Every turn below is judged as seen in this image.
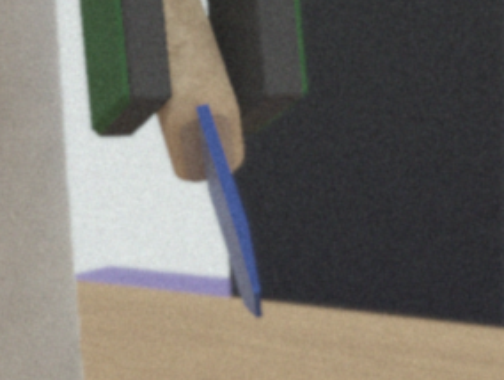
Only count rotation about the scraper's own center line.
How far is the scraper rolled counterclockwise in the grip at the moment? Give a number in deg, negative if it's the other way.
18

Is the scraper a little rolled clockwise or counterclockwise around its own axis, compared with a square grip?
counterclockwise
